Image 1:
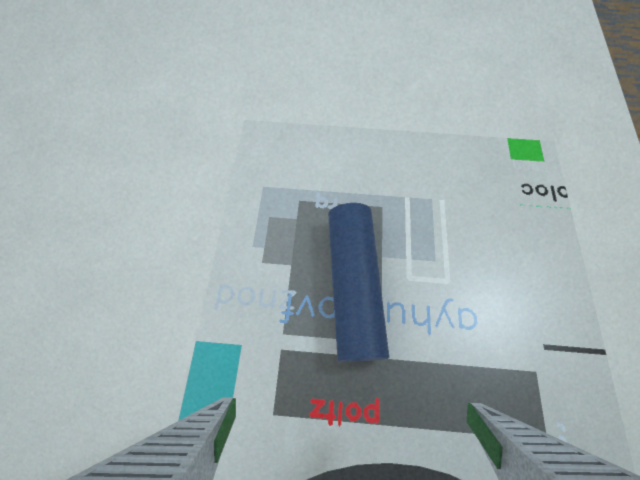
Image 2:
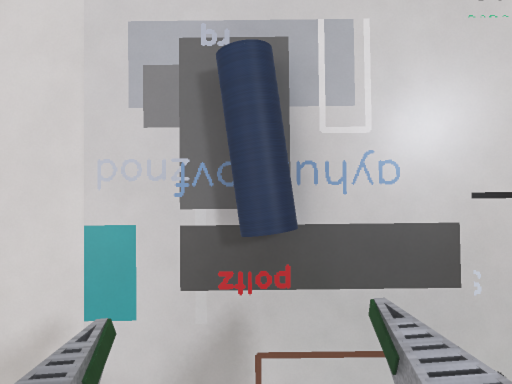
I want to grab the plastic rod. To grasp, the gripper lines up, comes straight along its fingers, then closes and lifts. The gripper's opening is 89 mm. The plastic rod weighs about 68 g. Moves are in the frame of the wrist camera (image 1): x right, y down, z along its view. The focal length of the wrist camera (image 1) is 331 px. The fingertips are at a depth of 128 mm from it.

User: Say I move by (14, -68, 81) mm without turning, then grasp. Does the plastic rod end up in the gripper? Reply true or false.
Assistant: false
